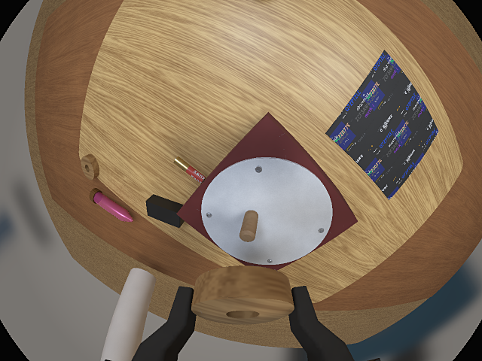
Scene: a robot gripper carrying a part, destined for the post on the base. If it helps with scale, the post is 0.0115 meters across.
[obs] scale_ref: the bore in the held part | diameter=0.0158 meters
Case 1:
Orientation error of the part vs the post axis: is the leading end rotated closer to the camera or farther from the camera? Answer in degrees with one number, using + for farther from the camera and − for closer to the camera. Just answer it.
-4
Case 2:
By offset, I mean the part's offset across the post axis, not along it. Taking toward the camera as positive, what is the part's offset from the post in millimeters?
3.5 mm
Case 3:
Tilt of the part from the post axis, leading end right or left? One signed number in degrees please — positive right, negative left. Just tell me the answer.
-10
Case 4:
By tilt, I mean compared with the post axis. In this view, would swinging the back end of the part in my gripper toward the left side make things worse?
No
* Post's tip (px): [246, 238]
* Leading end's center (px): [242, 288]
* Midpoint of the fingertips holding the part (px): [242, 296]
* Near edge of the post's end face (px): [247, 234]
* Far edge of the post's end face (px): [246, 241]
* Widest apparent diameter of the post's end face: 11 px
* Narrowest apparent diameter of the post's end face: 7 px
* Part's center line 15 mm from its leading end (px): [242, 314]
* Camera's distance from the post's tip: 12.4 cm
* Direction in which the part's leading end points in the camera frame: [0.00, -0.50, 0.87]
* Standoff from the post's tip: 42.3 mm
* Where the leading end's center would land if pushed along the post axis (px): [252, 235]
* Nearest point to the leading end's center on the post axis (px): [235, 290]
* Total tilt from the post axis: 11°
